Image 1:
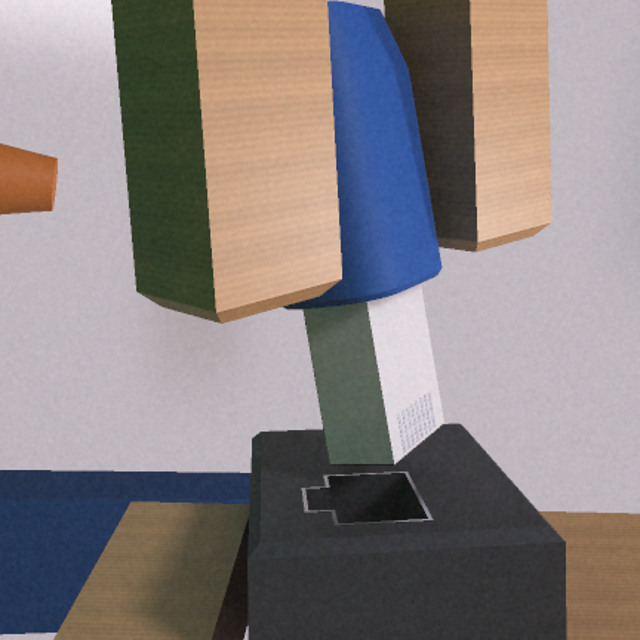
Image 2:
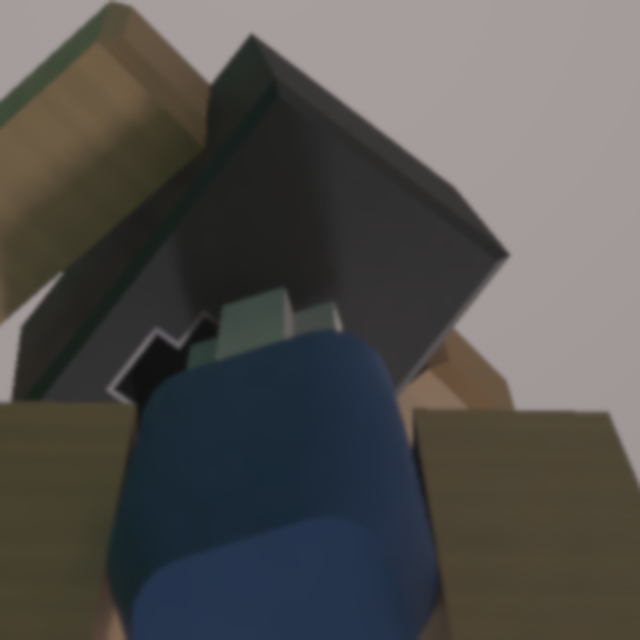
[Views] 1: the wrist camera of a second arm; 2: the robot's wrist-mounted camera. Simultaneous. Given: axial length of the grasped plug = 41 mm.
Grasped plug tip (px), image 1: (390, 444)
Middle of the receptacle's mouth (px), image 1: (374, 496)
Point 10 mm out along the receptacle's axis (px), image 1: (373, 382)
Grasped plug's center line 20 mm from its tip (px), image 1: (354, 238)
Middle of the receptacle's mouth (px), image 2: (193, 401)
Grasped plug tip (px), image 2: (275, 362)
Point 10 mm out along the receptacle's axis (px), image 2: (201, 462)
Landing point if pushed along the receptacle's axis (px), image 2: (271, 349)
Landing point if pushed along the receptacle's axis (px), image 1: (390, 470)
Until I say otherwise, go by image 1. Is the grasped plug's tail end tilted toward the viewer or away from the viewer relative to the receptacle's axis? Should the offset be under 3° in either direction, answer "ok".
ok
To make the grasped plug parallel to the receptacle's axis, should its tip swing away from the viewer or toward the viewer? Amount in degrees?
Toward, 1°
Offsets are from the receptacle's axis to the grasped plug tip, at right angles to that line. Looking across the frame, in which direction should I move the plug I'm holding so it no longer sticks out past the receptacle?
To the left.
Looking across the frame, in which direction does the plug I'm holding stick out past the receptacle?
To the right.
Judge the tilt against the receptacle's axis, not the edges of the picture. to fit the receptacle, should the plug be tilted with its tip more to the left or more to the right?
left
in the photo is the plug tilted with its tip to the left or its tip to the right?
right
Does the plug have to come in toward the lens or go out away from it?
in
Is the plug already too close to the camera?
No
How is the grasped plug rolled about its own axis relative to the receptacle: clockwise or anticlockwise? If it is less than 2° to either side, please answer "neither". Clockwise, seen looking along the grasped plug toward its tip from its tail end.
Clockwise
